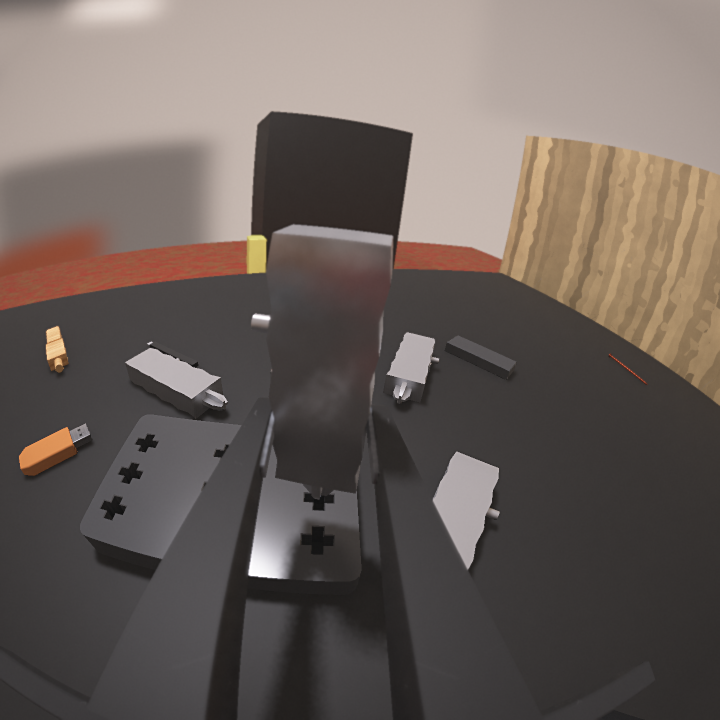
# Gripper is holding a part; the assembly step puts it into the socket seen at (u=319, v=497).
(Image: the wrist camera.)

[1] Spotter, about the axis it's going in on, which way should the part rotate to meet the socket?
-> Counterclockwise
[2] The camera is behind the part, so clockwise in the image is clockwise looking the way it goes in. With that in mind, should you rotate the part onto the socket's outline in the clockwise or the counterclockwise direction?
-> Rotate it in the counterclockwise direction.
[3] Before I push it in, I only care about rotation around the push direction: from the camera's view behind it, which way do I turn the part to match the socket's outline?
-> Counterclockwise
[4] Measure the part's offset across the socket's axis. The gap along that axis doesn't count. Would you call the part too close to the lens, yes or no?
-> Yes
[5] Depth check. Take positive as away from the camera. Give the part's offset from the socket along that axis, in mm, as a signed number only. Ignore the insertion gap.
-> -10.0
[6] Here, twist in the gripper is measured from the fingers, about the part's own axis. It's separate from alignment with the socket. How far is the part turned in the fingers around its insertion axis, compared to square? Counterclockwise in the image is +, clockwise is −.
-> -10.0°
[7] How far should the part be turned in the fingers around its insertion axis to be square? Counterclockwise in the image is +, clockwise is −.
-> 10.0°
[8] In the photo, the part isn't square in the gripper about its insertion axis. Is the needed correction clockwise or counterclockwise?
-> Counterclockwise
